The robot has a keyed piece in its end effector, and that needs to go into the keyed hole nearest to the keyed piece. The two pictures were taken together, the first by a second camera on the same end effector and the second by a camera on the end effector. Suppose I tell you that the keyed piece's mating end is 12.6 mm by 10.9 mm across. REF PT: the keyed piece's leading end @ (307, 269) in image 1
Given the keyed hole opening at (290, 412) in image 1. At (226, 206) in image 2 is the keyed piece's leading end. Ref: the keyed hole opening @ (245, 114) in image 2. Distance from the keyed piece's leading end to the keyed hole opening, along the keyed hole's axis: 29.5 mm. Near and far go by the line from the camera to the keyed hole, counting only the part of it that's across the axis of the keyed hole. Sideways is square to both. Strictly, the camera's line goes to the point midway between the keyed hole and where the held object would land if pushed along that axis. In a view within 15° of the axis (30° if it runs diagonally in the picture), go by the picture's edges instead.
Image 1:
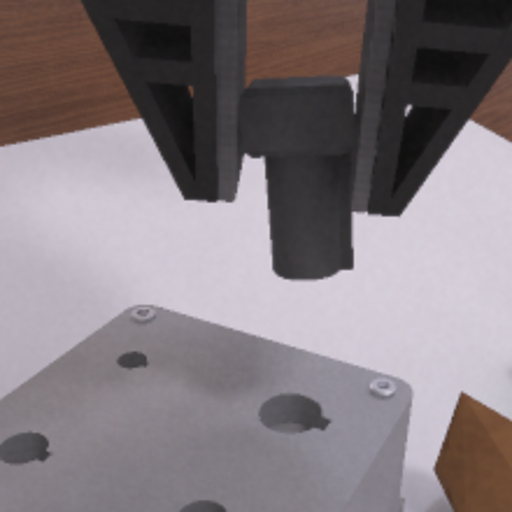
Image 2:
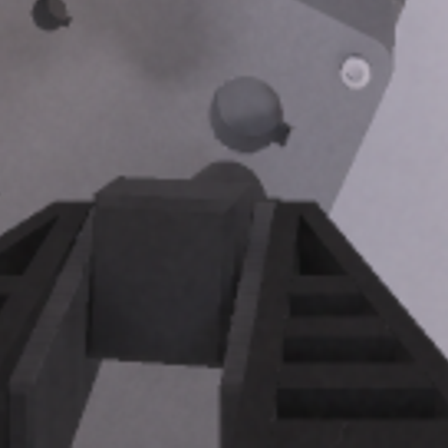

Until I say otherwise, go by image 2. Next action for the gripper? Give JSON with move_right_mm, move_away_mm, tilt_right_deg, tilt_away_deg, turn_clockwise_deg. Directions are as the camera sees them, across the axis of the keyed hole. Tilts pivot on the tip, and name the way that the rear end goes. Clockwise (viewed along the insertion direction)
{"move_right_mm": -2.6, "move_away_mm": -0.1, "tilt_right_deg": 8, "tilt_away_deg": 6, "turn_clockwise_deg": 25}
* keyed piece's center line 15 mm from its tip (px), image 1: (302, 173)
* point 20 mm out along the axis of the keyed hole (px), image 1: (291, 317)
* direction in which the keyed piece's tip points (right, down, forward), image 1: [0.04, 0.90, 0.42]
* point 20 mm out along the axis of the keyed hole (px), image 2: (221, 166)
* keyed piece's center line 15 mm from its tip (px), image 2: (193, 242)
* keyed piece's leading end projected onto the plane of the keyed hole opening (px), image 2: (260, 122)
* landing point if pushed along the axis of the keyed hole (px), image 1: (303, 416)
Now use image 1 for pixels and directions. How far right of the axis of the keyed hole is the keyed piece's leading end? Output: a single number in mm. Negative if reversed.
+2.3
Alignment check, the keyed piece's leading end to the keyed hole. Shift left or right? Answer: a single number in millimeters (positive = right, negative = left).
-2.3
